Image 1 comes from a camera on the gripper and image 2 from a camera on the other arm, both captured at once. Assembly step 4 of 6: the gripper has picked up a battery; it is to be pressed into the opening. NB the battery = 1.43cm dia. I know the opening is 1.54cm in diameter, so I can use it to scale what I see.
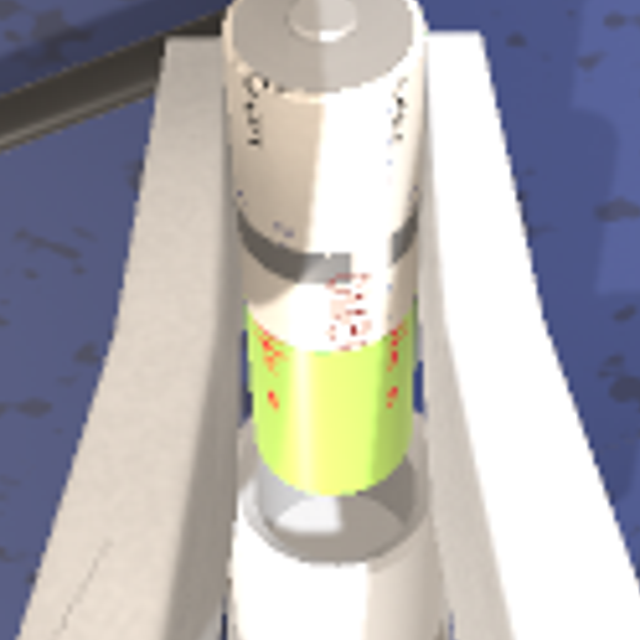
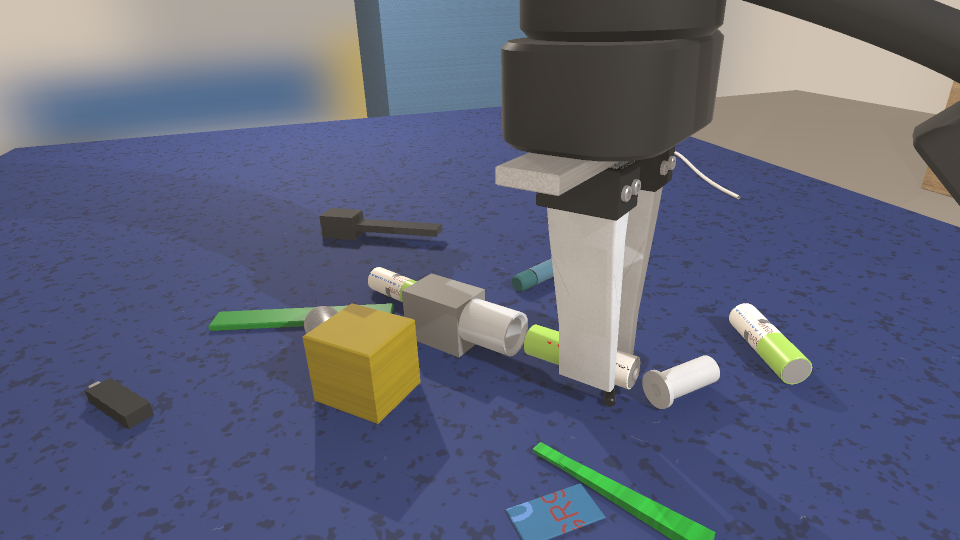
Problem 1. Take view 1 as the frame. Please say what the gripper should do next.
It's lined up and straight, so guide it straight in.
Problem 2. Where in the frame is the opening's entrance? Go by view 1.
(335, 477)
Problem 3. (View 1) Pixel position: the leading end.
(333, 429)
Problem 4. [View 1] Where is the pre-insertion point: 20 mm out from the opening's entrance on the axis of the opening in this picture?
(333, 349)
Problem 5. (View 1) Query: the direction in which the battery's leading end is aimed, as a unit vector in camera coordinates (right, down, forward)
[-0.03, 0.69, 0.73]
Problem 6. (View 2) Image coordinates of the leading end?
(531, 339)
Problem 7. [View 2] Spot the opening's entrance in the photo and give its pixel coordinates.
(516, 334)
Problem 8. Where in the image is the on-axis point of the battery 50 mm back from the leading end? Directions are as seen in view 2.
(634, 373)
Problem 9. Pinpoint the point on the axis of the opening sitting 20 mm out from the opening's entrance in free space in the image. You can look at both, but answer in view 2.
(553, 347)
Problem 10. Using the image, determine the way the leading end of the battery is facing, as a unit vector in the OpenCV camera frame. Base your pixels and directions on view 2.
[-0.81, -0.22, 0.54]
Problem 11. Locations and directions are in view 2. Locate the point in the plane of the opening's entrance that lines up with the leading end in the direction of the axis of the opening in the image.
(516, 334)
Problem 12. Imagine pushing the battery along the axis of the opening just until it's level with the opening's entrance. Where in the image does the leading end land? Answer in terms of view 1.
(334, 478)
